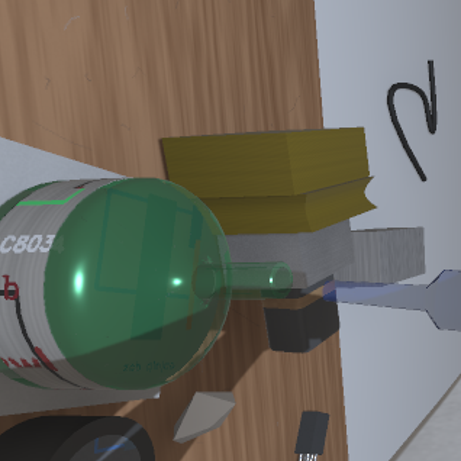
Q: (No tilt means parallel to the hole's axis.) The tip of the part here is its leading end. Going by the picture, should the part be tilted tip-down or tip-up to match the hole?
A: tip-down

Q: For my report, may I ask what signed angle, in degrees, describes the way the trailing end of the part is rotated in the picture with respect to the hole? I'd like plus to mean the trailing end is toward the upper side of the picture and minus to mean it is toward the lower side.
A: -5.1°

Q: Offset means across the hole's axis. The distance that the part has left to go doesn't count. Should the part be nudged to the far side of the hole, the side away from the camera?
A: Yes

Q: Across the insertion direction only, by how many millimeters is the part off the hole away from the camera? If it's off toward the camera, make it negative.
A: -31.1 mm

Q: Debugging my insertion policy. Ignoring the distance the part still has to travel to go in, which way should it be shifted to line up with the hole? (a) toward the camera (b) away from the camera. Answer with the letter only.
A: b

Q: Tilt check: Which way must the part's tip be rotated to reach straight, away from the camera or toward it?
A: The tip must be rotated 5.8° away from the camera.

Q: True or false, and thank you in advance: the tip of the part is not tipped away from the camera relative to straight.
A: True

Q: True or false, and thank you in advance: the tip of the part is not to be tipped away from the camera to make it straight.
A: False

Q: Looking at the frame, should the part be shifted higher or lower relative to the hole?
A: Higher

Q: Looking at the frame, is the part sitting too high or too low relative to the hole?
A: Too low
